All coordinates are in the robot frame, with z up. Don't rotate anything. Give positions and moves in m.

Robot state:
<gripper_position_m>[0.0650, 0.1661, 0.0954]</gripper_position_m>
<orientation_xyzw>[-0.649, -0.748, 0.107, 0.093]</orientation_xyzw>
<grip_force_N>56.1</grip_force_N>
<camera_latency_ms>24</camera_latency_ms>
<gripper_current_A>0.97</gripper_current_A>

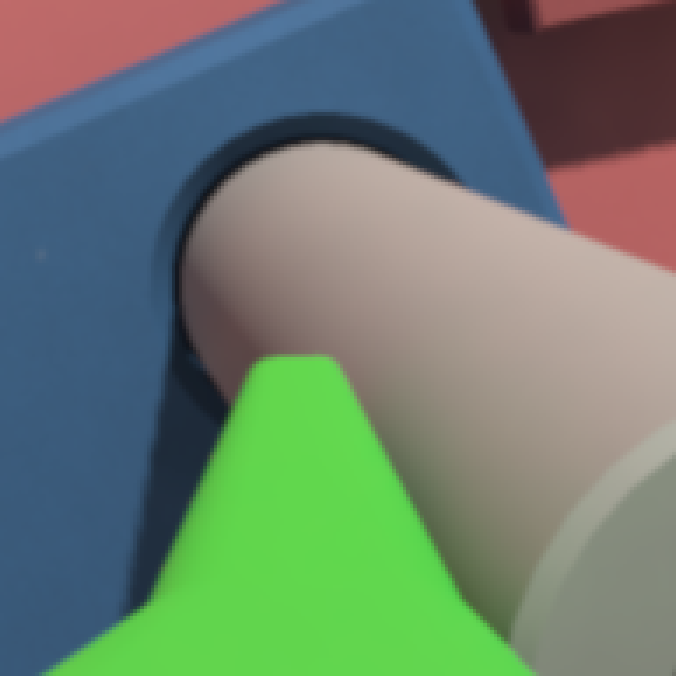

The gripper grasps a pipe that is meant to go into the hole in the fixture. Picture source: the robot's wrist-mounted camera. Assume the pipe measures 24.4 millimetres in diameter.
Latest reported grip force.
56.1 N
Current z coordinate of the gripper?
0.0954 m
